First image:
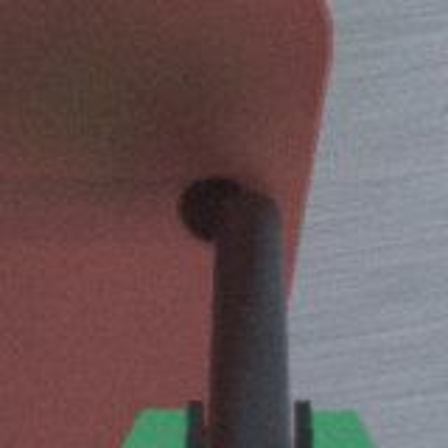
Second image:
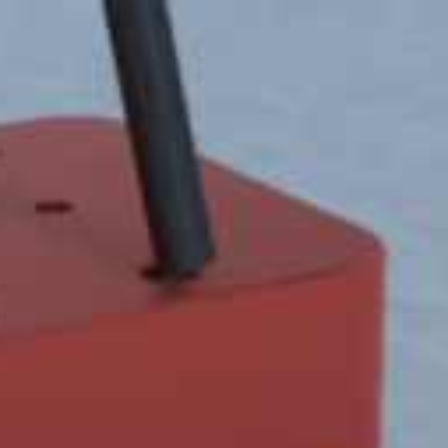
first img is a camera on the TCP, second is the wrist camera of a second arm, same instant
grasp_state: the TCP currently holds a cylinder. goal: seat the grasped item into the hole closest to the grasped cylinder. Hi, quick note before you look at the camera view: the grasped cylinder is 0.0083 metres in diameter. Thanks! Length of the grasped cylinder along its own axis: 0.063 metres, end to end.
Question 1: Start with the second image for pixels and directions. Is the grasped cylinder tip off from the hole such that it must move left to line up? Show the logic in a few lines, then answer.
Tip at [185, 261], hole at [169, 270]
Gap along the axis ≈ 2.5 mm
Pushed straight in, it lands at [185, 278]
Its miss has a component of 16.0 px right
Scale that way ≈ 7.41 px/mm
Offset = 16.0 / 7.41 = 2.2 mm
Answer: Yes

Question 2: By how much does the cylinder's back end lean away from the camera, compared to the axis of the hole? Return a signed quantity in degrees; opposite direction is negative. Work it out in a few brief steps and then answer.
If it were straight, the cylinder would be seen about 71° from end-on
It's seen about 70° from end-on
Its back end leans 71 - 70 = 1° toward the camera, so its tip points away from the camera
Answer: -1

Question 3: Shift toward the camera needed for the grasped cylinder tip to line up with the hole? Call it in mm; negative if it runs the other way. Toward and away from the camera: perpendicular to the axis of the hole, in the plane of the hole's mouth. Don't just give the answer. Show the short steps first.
The second image: tip at [185, 261], hole at [169, 270]
The first image: tip at [249, 221], hole at [215, 212]
Let g be the gap along the axis, d the offset away from the second image's camera, and s the offset to the right in the second image
s ≈ 2.2 mm
In the second image it looks 1.3 mm out along the axis: 0.95 g + 0.32 d = 1.3
In the first image it looks 2.0 mm out along the axis: 0.35 g - 0.74 d - 0.58 s = 2.0
Solving: g = 2.5 mm, d = -3.3 mm
Answer: -3.3

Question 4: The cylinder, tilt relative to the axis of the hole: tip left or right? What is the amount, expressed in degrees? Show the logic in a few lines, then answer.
Tip at [185, 261]
30 mm back along its center line: [143, 46]
If it were straight, that would be at [185, 40]
The difference has a component of 42.3 px left
At about 7.73 px/mm, that's 42.3 / 7.73 = 5.5 mm
Its back end leans asin(5.5 / 30) = 11° that way, so its tip points right
Answer: 11 degrees right
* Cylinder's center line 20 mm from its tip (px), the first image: [249, 310]
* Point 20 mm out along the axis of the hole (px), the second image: [169, 127]
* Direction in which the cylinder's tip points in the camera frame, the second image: [0.22, 0.92, 0.34]
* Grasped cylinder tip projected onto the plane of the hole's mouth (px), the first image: [247, 214]

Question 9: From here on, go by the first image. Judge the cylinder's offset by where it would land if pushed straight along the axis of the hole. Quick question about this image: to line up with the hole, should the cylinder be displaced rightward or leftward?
It should be displaced leftward.
